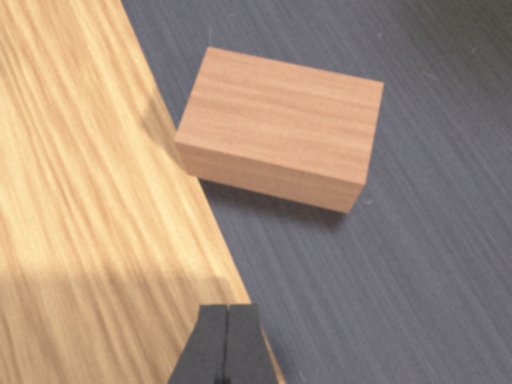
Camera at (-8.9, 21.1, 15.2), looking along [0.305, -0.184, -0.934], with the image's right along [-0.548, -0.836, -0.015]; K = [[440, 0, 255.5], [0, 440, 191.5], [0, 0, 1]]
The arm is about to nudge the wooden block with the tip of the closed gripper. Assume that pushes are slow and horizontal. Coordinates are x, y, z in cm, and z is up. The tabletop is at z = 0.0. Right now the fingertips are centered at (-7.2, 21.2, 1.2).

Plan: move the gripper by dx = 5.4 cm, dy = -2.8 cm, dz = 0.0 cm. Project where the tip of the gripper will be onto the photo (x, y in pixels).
(214, 137)

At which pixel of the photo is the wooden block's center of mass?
(279, 131)

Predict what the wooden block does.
It slides, and turns clockwise by about 25° (seen from above).

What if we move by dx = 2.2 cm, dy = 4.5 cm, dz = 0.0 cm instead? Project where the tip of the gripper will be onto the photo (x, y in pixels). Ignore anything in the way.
(64, 334)

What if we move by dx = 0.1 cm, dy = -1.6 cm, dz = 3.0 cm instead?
(274, 259)

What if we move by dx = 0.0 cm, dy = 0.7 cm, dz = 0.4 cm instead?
(208, 324)

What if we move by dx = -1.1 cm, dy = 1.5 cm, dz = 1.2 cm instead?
(200, 373)
